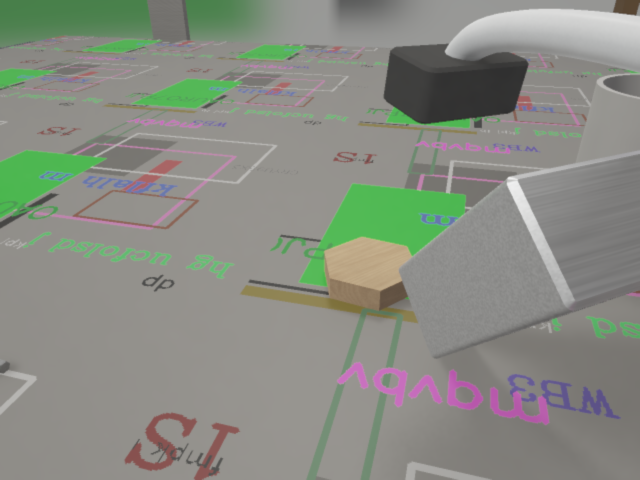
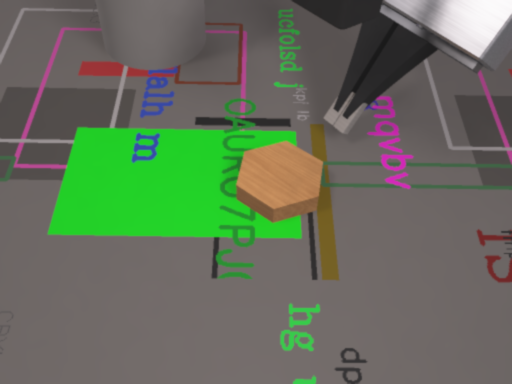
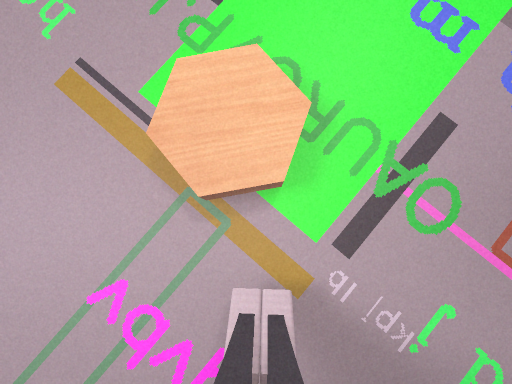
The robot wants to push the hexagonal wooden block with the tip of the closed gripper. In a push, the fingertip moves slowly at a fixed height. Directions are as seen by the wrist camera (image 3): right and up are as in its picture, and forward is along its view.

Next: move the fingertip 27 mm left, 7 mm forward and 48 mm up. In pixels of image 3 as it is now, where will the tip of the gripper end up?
(188, 158)

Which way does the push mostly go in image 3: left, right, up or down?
up

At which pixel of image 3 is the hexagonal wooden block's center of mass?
(230, 124)

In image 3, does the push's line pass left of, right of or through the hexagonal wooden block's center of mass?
Left of it

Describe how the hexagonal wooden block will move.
It slides, and turns clockwise by about 25° (seen from above).

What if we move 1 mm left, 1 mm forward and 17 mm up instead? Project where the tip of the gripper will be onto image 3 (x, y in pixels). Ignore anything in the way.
(260, 244)

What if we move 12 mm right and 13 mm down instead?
(297, 332)

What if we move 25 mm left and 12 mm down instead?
(188, 330)
